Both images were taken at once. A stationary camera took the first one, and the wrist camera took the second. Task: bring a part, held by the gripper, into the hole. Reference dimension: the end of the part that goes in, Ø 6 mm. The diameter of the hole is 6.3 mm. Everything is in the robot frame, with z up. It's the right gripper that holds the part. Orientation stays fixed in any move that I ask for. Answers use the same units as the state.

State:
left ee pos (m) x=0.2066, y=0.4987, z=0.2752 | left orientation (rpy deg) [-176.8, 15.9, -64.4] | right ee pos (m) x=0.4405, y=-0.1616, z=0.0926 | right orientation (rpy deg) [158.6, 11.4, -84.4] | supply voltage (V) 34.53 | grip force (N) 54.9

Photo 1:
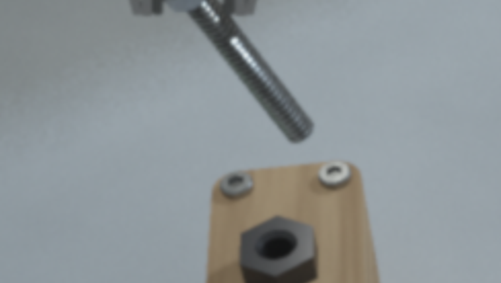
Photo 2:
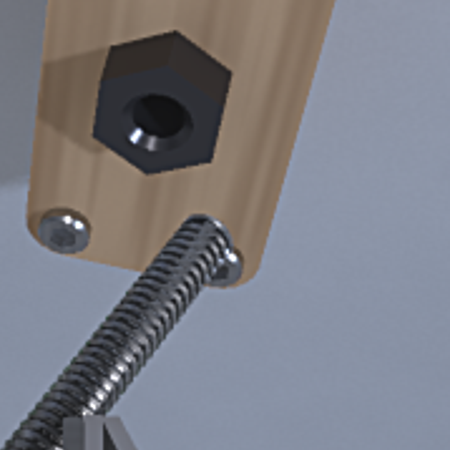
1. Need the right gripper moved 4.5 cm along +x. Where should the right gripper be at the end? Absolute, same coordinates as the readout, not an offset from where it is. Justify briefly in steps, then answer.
Now at x=0.4405, y=-0.1616, z=0.0926
Move by x=0.0450, y=0.0000, z=0.0000
x: 0.4405 + 0.0450 = 0.4855
y: -0.1616 + 0.0000 = -0.1616
z: 0.0926 + 0.0000 = 0.0926
So: x=0.4855, y=-0.1616, z=0.0926
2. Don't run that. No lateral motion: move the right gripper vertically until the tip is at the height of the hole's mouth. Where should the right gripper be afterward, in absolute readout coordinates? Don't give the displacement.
x=0.4405, y=-0.1616, z=0.0699
